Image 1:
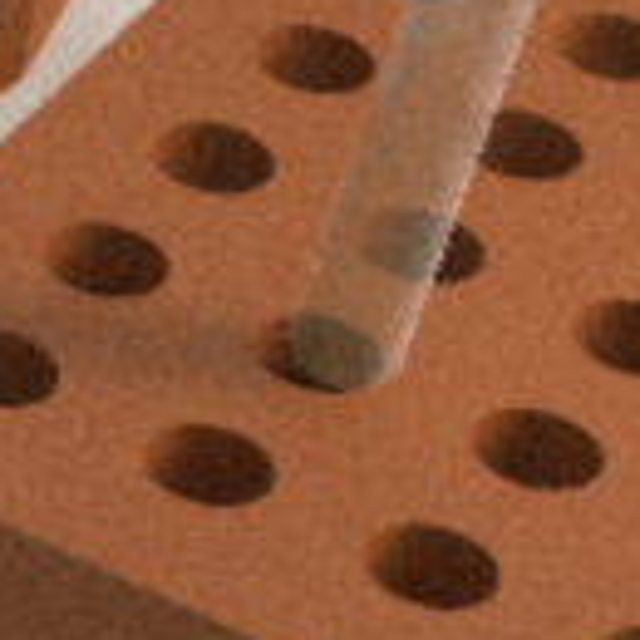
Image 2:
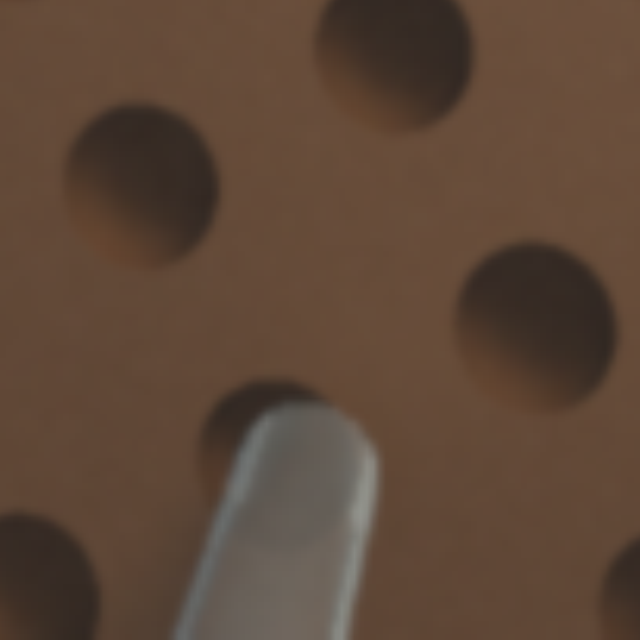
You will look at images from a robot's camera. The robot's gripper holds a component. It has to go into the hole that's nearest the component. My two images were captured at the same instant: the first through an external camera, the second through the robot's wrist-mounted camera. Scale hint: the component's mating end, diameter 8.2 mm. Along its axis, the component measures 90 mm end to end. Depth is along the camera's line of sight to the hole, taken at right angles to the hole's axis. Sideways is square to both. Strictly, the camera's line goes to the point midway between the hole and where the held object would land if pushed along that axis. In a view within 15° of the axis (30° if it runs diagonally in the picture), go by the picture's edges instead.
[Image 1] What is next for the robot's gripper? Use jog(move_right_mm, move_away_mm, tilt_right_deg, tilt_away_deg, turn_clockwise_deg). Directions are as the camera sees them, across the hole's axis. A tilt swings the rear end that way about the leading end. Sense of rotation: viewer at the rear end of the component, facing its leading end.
jog(-1.7, 1.5, -6, 3, 0)
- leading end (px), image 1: (340, 355)
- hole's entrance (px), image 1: (316, 352)
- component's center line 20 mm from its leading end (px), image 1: (415, 151)
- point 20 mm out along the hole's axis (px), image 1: (364, 132)
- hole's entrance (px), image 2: (276, 464)
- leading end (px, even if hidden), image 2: (308, 471)
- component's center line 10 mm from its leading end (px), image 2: (284, 555)
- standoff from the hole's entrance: 1.2 mm
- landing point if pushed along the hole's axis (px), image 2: (313, 461)
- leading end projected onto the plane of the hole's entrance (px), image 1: (337, 369)
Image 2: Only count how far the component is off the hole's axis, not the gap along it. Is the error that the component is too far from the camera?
No
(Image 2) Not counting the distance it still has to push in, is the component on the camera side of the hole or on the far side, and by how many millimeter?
On the camera side, 1.3 mm.
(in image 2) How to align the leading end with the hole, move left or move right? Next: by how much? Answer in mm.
left, 1.8 mm
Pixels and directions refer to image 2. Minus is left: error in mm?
1.8 mm
